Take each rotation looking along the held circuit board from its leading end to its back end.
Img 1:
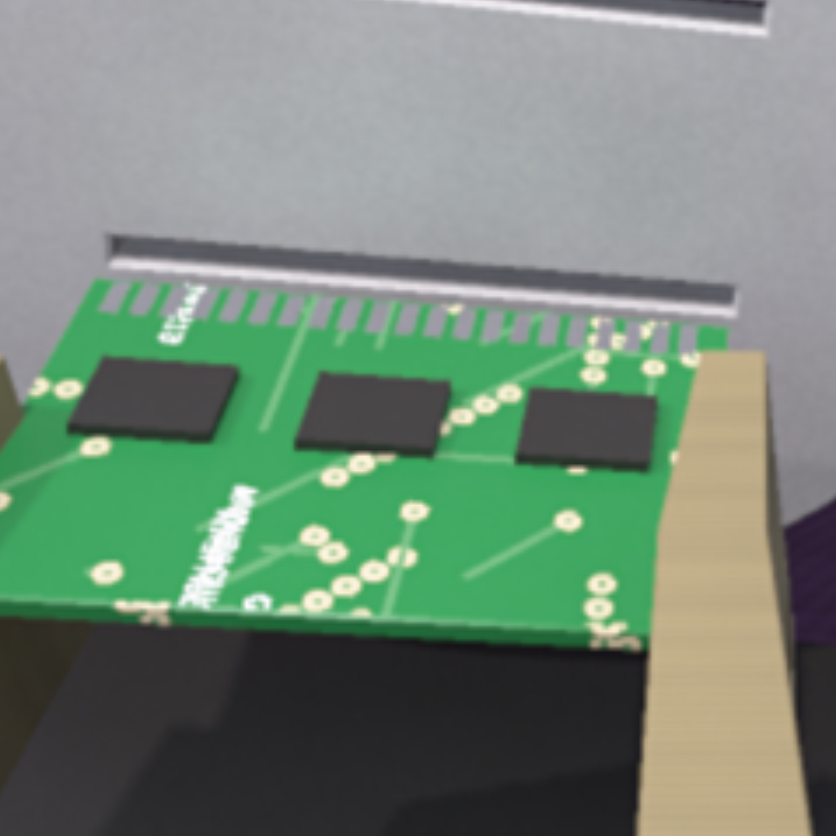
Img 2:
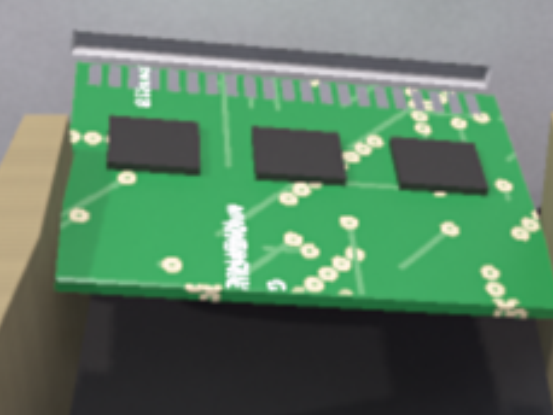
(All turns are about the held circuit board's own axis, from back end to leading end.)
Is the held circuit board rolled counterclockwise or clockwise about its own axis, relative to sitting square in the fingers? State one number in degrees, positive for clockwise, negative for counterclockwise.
-10
